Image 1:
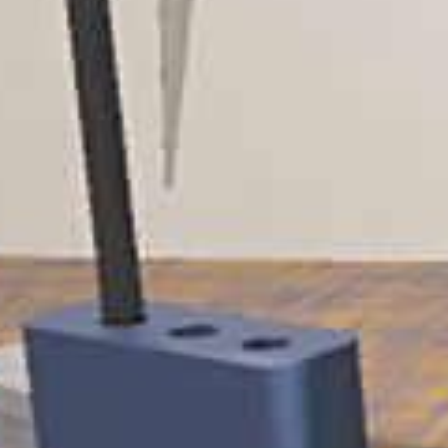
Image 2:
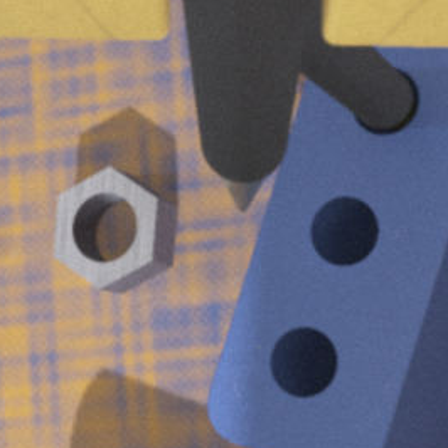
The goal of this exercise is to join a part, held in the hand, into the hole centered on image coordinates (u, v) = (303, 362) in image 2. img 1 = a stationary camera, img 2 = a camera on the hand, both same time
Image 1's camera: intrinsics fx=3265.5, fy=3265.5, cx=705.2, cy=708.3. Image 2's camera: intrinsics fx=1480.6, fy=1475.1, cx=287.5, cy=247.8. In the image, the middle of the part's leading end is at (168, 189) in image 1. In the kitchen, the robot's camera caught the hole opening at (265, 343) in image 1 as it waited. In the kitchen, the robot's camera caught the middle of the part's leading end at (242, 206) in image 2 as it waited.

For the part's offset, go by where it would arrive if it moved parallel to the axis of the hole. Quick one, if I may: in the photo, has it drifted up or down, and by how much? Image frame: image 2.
Up, 18 mm
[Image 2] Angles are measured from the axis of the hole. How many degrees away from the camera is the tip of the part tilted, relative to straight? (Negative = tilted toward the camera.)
18.4°
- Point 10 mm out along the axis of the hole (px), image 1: (261, 293)
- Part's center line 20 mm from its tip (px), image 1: (172, 83)
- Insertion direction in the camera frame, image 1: [0.05, 0.93, 0.37]
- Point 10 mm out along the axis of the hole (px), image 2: (282, 359)
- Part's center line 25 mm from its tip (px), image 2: (243, 170)
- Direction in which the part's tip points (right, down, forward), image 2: [-0.03, 0.13, 0.99]
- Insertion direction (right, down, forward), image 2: [0.30, 0.11, 0.95]
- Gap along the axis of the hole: 30 mm
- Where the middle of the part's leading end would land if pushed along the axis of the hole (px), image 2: (310, 235)
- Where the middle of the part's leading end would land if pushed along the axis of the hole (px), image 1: (184, 338)
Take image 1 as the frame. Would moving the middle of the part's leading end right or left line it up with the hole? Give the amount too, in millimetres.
16 mm right
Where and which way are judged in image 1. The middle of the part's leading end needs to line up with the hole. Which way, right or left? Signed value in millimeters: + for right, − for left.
16
